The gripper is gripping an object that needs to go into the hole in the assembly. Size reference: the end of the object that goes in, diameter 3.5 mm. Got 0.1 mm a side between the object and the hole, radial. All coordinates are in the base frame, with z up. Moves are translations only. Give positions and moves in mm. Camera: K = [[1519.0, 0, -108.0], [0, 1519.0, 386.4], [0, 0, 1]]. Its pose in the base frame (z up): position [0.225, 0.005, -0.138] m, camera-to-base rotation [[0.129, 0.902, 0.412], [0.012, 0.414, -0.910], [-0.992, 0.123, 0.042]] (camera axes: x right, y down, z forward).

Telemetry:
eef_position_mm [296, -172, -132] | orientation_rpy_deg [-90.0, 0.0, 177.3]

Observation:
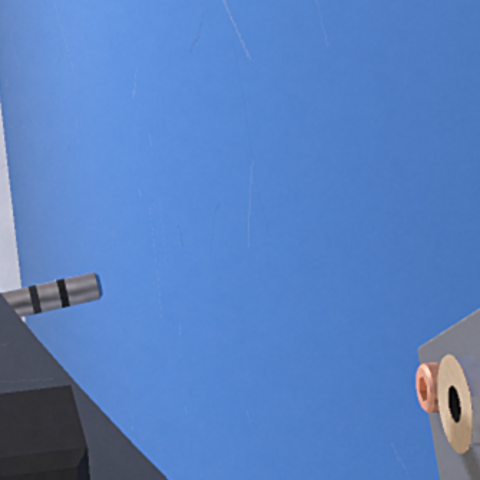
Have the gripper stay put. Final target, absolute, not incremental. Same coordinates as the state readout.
[296, -172, -132]
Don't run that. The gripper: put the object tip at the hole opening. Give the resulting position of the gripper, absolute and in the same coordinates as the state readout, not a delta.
[297, -132, -161]
